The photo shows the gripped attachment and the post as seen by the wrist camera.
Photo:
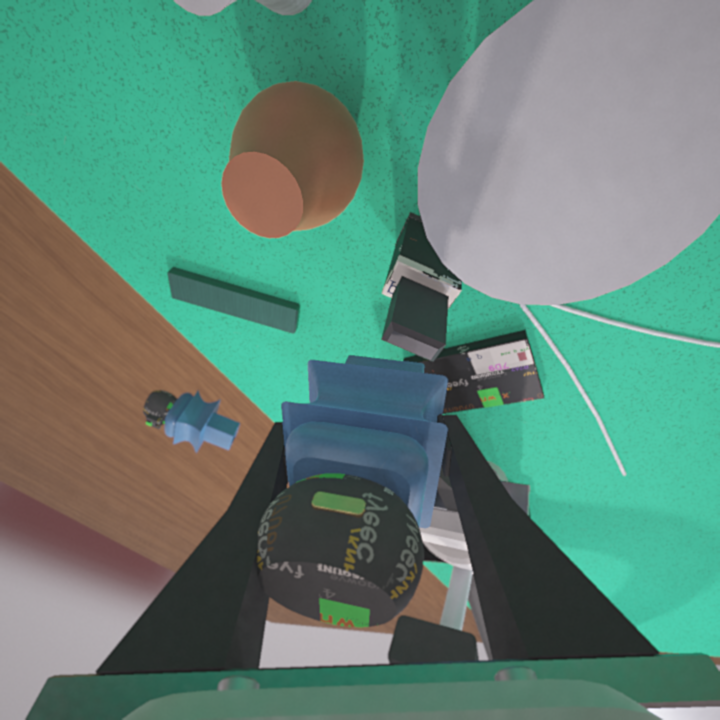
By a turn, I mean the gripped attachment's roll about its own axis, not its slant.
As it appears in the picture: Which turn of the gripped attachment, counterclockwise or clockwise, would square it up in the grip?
Counterclockwise

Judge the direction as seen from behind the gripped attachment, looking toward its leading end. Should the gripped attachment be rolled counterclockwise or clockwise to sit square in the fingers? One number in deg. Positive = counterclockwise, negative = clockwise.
4

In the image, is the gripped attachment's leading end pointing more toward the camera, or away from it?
Away

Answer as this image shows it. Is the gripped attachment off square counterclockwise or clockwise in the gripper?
Clockwise

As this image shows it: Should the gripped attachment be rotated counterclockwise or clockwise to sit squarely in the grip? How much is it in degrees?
Counterclockwise, 4°
